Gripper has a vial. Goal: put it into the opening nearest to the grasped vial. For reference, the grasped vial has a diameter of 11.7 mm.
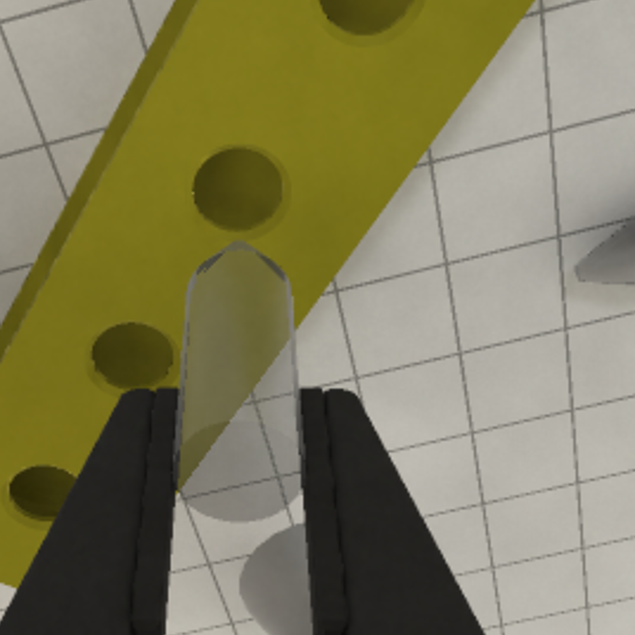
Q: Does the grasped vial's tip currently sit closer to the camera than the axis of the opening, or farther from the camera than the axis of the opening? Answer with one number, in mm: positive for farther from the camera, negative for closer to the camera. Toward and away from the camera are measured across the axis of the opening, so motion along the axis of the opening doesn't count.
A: -5.2
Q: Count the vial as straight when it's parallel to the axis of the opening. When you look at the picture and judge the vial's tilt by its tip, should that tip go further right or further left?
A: The tip should go further left.
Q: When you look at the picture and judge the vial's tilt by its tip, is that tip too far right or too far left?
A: The tip is too far right.
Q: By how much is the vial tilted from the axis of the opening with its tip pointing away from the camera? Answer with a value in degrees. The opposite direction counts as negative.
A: 0
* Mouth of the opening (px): (238, 194)
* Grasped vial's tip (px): (239, 251)
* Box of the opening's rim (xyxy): [192, 151, 283, 234]
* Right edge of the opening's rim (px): (283, 188)
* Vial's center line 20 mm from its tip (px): (239, 344)
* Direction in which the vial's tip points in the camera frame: [0.00, -0.59, 0.81]
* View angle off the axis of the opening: 26°
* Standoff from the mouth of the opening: 25.9 mm
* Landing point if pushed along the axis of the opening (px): (228, 161)
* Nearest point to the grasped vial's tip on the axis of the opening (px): (249, 287)
